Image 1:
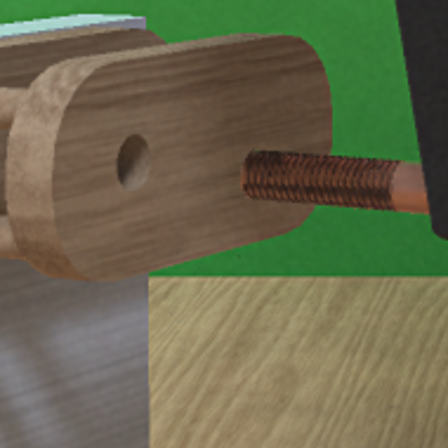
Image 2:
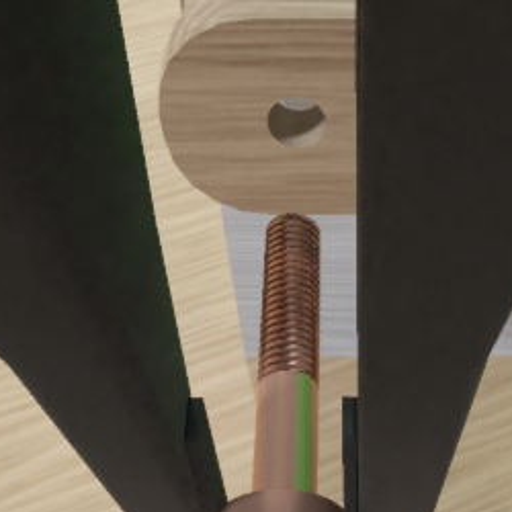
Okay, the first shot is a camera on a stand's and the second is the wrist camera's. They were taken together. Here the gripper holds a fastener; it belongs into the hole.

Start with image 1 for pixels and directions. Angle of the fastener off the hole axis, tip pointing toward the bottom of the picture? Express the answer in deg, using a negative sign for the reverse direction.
0
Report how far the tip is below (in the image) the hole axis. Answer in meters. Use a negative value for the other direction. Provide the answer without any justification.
0.0003
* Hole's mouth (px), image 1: (133, 162)
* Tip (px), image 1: (253, 174)
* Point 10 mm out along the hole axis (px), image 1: (201, 167)
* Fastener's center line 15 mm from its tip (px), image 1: (361, 182)
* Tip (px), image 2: (293, 232)
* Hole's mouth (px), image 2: (296, 122)
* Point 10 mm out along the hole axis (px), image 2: (294, 182)
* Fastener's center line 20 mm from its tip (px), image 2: (288, 383)
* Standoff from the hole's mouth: 0.0173 m
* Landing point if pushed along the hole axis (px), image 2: (297, 125)
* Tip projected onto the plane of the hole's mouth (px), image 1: (133, 165)
